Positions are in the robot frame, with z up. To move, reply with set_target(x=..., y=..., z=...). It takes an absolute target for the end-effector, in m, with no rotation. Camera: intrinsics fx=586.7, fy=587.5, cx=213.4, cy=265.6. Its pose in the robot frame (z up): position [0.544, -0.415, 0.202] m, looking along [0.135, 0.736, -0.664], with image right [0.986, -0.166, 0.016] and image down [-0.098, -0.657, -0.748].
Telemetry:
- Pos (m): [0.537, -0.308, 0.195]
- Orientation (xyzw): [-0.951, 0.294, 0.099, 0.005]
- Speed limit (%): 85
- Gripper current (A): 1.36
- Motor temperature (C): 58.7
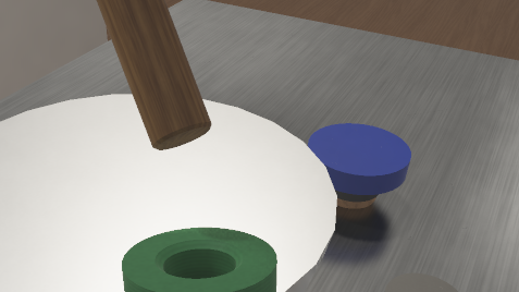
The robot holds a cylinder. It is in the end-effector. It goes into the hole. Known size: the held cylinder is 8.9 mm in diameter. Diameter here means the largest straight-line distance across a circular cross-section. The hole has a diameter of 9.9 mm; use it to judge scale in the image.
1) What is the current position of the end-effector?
[0.537, -0.308, 0.195]
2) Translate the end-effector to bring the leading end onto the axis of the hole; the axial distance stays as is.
set_target(x=0.537, y=-0.318, z=0.198)
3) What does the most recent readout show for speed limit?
85%
